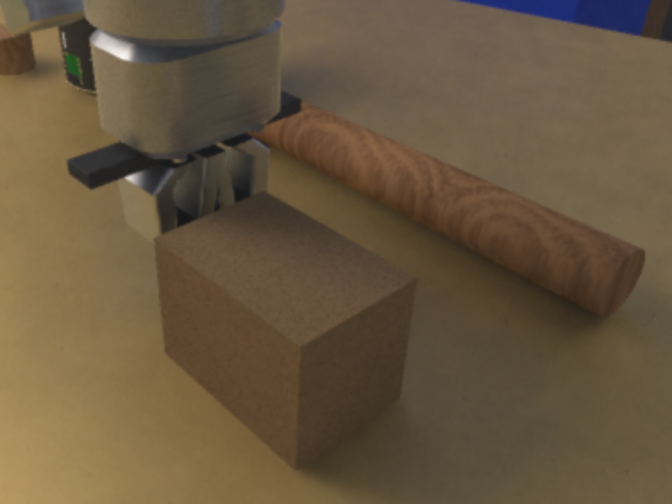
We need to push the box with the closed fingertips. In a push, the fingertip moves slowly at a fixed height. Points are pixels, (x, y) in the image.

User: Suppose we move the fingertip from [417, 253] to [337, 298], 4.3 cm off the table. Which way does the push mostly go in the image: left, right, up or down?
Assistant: left

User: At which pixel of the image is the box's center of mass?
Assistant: [278, 319]

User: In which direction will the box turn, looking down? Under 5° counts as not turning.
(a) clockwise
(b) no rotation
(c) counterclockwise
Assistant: a
